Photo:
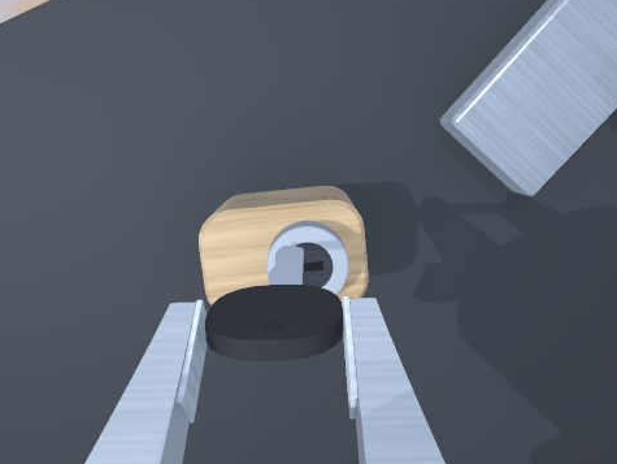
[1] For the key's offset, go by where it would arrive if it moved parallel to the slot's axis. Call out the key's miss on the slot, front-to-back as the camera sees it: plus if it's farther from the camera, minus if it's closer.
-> -6 mm
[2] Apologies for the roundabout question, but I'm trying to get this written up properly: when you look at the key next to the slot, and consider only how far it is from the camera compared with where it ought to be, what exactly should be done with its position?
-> Move it farther from the camera
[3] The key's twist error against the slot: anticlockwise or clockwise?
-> The twist error is clockwise.
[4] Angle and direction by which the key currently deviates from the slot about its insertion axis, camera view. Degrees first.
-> 4° clockwise
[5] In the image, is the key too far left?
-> Yes
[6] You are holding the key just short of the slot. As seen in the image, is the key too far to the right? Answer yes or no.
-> No
